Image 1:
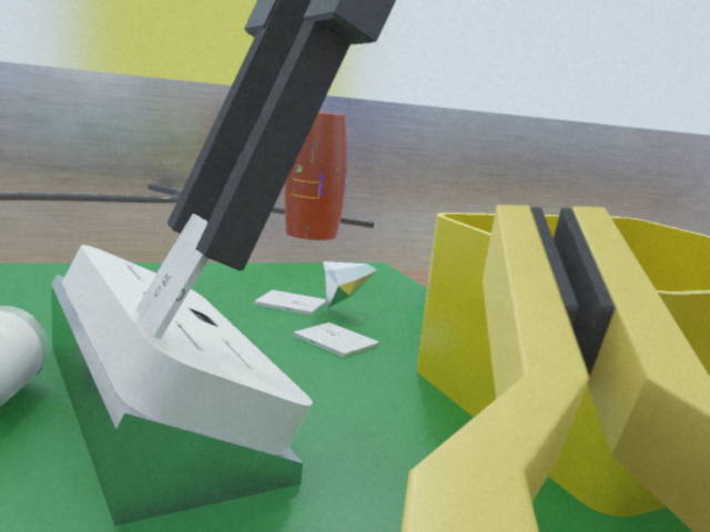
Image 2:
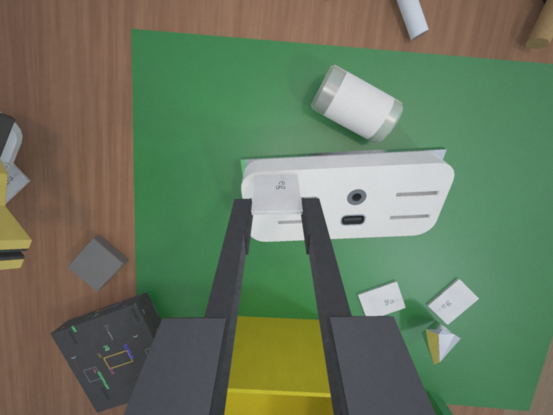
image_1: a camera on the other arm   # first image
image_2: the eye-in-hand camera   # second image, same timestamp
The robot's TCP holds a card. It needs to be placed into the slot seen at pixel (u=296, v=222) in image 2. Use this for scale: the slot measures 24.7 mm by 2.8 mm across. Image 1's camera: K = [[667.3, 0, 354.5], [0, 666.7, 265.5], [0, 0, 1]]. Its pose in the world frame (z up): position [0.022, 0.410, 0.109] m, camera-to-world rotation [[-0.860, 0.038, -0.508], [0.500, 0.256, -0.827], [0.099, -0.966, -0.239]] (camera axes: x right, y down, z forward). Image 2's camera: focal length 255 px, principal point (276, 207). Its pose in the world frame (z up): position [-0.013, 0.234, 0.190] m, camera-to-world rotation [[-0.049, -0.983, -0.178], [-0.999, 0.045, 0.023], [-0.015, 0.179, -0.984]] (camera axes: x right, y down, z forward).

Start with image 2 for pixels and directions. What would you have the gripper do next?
Tilt the card's rear end 4° nearer to the camera, pivoting on its leading end. Turn it 2° anticlockwise, as seen from its rear end. Shift the card 10 mm to the right and 36 mm further from the camera. Then guide it straight in.
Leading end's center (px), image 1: (146, 324)
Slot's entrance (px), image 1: (239, 354)
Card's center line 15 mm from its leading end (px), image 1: (175, 276)
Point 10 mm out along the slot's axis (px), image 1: (253, 326)
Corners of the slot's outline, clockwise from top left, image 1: (222, 339), (229, 341), (257, 370), (250, 367)
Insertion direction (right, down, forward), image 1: [-0.46, 0.89, -0.01]
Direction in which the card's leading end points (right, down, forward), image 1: [-0.51, 0.86, -0.04]
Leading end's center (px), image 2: (276, 175)
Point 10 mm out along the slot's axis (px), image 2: (298, 232)
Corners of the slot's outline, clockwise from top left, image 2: (277, 221), (316, 219), (315, 223), (278, 225)
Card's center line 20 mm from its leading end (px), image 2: (276, 197)
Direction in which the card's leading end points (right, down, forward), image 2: [-0.01, -0.64, 0.77]
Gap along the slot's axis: 1 mm
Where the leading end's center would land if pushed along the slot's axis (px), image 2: (276, 174)
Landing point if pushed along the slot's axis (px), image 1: (144, 328)
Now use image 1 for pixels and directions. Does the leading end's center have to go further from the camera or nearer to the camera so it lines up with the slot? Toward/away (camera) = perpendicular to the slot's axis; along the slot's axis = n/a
Further
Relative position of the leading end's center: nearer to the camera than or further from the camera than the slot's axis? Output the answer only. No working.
Nearer
